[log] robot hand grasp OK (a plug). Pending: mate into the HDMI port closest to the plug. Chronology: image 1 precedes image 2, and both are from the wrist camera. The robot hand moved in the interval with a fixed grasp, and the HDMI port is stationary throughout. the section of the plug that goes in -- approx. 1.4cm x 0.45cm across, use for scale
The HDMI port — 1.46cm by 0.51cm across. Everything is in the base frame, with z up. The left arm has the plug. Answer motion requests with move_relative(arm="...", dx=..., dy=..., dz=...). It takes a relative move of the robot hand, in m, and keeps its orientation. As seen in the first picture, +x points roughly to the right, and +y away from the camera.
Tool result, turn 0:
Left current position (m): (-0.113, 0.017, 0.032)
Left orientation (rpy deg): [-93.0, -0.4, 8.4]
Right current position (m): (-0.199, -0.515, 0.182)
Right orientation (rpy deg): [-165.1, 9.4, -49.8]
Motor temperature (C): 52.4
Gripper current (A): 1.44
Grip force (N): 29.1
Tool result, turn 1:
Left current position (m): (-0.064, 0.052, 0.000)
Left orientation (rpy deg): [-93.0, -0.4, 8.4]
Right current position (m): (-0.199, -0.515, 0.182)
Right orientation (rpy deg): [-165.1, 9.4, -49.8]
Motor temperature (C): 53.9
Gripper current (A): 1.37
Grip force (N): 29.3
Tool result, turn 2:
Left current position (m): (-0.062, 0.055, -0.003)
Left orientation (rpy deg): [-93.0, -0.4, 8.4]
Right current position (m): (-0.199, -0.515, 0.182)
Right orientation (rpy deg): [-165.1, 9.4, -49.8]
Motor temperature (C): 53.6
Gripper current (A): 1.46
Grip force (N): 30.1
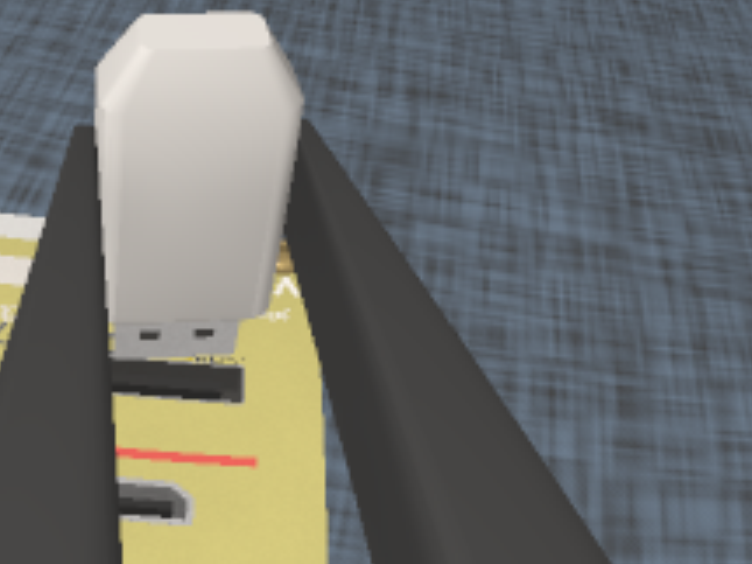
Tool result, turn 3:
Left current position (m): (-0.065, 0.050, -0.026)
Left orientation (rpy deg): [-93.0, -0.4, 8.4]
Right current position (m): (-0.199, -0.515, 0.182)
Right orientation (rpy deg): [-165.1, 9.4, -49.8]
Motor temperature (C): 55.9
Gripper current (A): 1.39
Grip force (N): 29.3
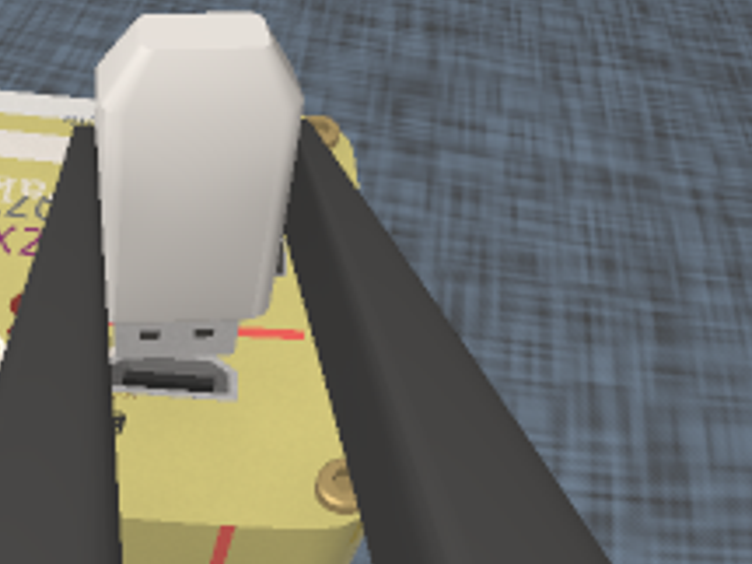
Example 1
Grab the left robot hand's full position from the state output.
(-0.065, 0.050, -0.026)
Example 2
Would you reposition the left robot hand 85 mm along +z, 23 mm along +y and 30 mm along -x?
move_relative(arm="left", dx=-0.030, dy=0.023, dz=0.085)
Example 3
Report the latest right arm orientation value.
[-165.1, 9.4, -49.8]
